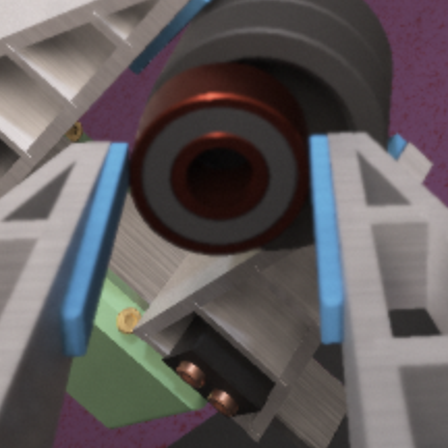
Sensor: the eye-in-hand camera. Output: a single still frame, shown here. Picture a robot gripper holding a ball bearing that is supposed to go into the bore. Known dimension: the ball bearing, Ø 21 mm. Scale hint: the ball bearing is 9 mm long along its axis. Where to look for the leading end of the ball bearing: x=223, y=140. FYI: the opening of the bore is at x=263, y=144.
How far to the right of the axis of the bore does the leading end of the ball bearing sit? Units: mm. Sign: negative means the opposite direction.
-5
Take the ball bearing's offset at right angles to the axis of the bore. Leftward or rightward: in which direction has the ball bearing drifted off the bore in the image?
Leftward
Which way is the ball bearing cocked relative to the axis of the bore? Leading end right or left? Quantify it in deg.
Left, 8°
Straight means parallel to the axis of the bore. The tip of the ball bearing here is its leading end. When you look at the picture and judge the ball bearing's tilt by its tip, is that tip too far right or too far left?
The tip is too far left.
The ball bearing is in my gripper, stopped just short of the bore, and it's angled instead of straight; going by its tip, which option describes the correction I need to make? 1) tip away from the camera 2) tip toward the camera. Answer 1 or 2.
2
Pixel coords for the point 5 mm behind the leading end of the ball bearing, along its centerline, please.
x=221, y=161
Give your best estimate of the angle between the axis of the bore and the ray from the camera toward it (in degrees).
30°
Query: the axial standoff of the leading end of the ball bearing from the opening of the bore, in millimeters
2 mm
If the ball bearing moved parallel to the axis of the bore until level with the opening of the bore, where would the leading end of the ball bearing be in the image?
x=226, y=134
